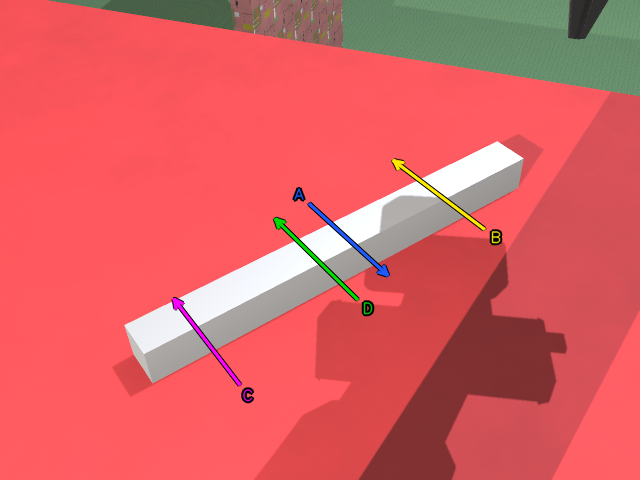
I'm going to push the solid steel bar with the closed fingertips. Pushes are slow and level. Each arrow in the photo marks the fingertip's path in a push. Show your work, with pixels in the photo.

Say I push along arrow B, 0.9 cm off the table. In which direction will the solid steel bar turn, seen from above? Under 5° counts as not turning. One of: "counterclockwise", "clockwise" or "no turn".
Center of mass: (345, 248)
Path: (483, 228) to (394, 160)
Looking along the push, its line passes 8.1 cm right of the center of mass.
Pushing on the right turns it counterclockwise.
Answer: counterclockwise
